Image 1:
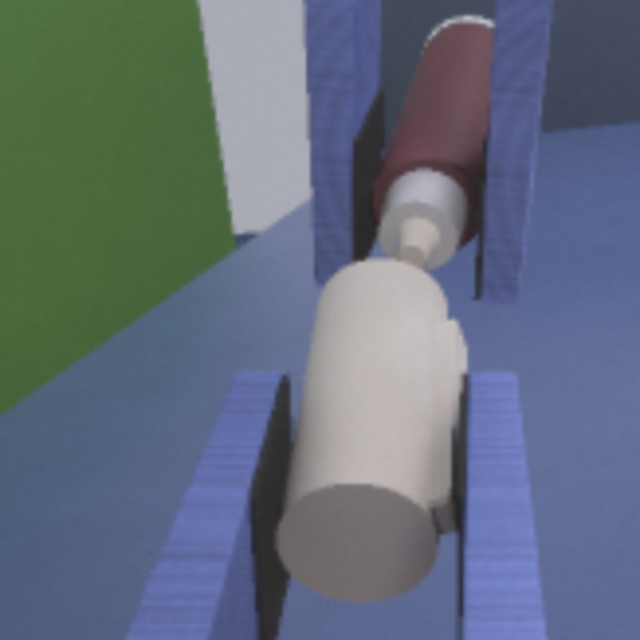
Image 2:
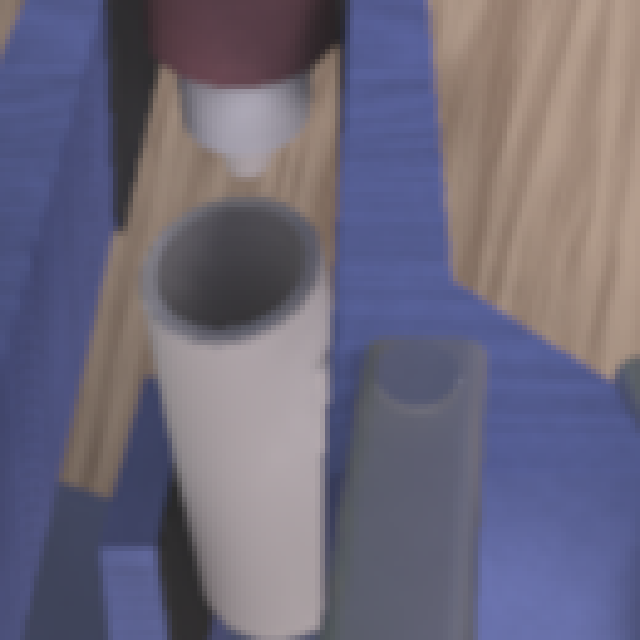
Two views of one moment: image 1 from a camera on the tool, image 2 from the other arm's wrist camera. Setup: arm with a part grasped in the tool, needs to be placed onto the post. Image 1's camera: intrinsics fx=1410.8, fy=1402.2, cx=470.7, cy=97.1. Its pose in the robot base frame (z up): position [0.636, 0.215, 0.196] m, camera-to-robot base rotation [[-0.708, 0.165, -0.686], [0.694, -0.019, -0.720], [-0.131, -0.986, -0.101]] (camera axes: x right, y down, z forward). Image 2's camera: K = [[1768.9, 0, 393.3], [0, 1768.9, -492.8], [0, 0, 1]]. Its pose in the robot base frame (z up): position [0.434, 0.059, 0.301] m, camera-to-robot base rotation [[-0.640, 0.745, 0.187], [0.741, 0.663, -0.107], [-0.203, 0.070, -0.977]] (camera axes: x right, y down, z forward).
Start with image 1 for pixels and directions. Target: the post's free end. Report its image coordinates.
[412, 257]

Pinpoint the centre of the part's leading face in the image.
[383, 311]

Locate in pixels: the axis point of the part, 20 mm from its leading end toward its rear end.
[371, 414]

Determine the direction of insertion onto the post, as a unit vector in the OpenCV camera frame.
[0.11, -0.40, 0.91]

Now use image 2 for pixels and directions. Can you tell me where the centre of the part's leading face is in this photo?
[231, 265]

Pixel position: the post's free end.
[247, 162]

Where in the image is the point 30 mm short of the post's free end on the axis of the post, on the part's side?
[254, 418]

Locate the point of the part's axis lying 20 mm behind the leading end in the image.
[258, 416]

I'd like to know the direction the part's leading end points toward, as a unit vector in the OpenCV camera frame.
[-0.09, -0.90, -0.42]

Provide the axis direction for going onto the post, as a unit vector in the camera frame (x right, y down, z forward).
[0.01, -0.93, -0.36]

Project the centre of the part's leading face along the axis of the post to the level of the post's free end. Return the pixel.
[227, 154]

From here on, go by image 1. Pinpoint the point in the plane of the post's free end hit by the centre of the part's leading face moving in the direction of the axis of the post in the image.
[398, 262]

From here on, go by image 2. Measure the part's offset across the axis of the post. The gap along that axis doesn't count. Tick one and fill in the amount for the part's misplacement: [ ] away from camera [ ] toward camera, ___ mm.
Away from camera, 1.2 mm

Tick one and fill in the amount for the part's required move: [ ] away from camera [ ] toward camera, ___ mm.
Toward camera, 1.2 mm

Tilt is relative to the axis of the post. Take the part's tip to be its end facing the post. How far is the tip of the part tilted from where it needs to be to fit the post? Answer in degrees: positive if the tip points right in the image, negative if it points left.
-6°

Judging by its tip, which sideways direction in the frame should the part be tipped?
Right

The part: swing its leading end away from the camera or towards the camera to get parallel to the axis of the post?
Away

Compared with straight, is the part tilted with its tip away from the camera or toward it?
It's tilted with its tip toward the camera.

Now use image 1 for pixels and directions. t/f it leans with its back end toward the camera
false
